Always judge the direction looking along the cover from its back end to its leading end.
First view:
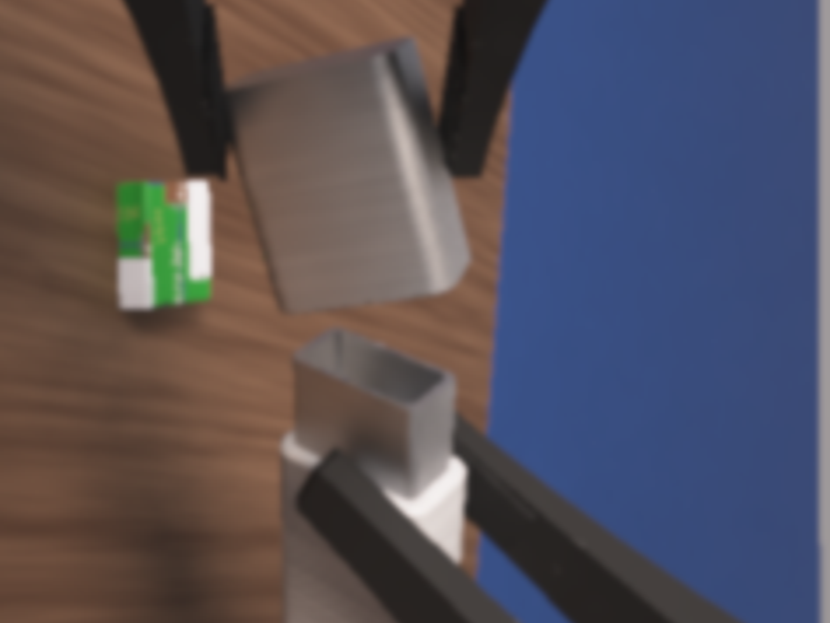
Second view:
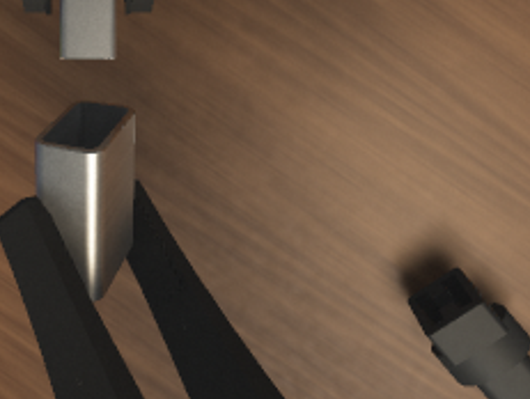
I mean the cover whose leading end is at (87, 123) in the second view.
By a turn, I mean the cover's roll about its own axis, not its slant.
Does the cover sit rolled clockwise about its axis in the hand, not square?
yes
